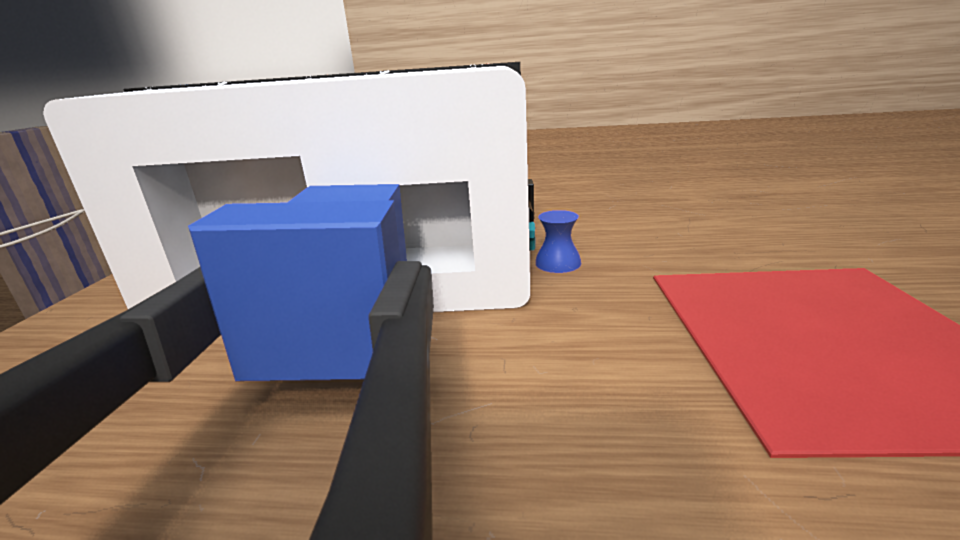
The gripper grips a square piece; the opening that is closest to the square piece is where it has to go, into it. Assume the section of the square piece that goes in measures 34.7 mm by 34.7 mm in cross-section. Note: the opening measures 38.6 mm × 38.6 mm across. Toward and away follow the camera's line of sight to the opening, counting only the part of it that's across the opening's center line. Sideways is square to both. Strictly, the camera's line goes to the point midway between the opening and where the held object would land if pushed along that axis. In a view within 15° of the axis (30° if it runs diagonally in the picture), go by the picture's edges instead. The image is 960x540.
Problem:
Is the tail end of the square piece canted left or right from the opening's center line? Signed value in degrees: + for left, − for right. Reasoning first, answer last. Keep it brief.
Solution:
Tip at (361, 226)
50 mm back along its center line: (321, 281)
If it were straight, that would be at (319, 281)
The difference has a component of 1.2 px right
At about 3.41 px/mm, that's 1.2 / 3.41 = 0.4 mm
Its tail end leans asin(0.4 / 50) = 0° that way
Final answer: 0
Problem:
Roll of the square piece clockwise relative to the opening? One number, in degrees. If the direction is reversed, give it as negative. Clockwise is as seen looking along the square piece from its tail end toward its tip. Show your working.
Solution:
Across its tip, its midline runs from (321, 226) to (401, 225)
Matched to the opening, that would run from (321, 228) to (400, 223)
So it's rolled about 2° clockwise
Final answer: 2
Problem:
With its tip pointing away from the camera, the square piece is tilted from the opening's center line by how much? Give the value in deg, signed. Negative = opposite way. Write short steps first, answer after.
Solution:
If it were straight, the square piece would be seen about 25° from end-on
It's seen about 25° from end-on
Its tail end leans 25 - 25 = 0°
Final answer: 0
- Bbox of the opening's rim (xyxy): [369, 180, 475, 275]
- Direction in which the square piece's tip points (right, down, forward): [0.00, -0.41, 0.91]
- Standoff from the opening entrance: 0.3 mm
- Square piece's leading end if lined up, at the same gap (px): (424, 230)
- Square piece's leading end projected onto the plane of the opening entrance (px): (361, 225)
